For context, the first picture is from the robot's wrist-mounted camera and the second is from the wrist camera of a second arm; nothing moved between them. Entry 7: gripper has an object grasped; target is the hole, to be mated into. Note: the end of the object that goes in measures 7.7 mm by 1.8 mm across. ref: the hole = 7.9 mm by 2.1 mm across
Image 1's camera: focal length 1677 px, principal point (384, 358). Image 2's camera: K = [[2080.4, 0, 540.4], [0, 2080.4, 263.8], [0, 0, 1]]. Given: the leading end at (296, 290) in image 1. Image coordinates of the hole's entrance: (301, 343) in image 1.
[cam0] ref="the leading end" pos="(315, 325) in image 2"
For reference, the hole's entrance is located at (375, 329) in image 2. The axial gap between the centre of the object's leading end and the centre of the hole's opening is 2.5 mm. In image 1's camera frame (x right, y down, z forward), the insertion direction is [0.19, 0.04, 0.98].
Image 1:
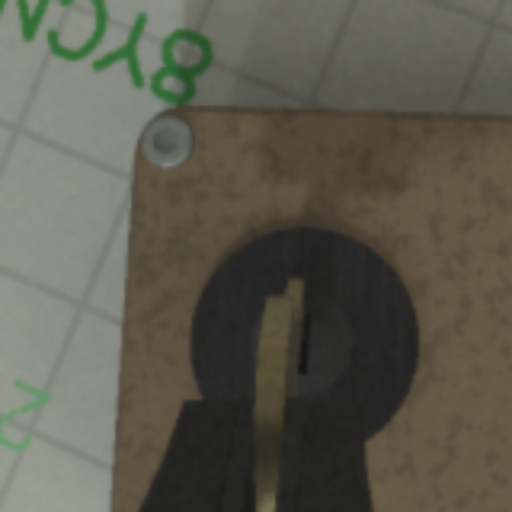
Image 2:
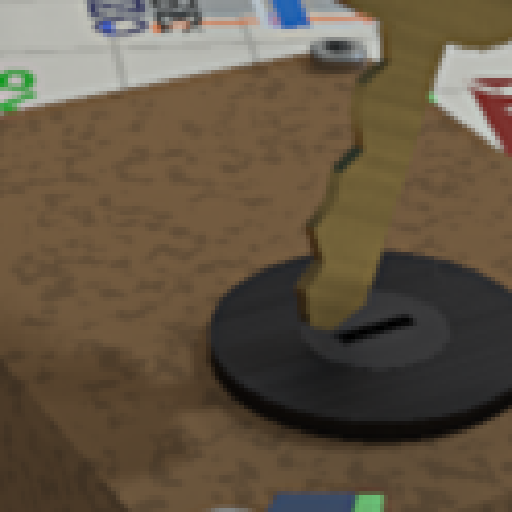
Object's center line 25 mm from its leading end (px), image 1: (285, 372)
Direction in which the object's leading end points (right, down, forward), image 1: [0.00, -0.41, 0.91]
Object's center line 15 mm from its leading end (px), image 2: (365, 166)
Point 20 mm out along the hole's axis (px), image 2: (383, 133)
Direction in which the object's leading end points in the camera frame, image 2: [-0.31, 0.95, 0.07]
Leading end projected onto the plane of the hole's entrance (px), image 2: (314, 349)
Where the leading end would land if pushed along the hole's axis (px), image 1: (301, 292)

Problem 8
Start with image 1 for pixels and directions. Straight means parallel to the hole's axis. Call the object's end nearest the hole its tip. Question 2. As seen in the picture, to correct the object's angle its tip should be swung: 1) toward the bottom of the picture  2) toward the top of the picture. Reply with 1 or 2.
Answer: 1

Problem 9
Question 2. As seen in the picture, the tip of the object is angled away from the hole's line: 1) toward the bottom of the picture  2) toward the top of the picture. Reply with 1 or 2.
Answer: 2

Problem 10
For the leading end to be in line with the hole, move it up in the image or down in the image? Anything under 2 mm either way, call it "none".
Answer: Down

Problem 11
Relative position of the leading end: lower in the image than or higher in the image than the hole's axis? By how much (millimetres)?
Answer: 6.7 mm higher
